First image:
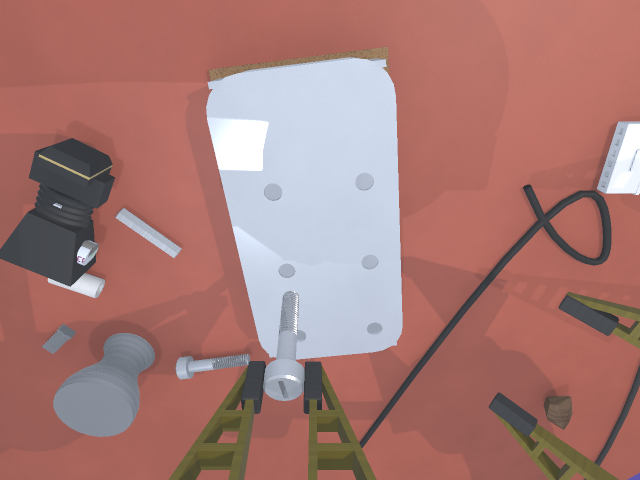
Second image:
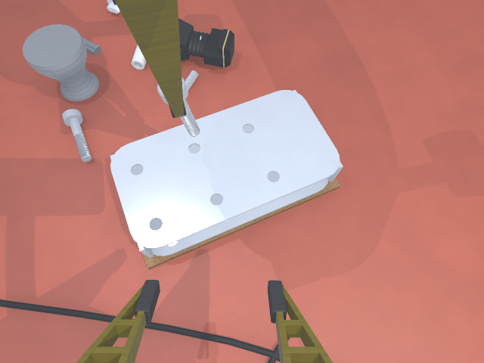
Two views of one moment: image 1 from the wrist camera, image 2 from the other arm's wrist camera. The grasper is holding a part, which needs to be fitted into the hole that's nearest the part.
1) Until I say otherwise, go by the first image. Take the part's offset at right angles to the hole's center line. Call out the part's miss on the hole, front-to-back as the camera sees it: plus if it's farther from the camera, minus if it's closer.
-3.2 mm
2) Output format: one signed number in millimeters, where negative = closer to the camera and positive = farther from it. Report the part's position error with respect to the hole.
-3.2
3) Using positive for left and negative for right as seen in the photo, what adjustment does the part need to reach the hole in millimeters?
+3.6 mm
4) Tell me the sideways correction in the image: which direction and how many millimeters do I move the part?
Left, 3.6 mm
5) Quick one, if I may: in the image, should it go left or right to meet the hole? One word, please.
left
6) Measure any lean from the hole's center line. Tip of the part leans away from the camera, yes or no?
No
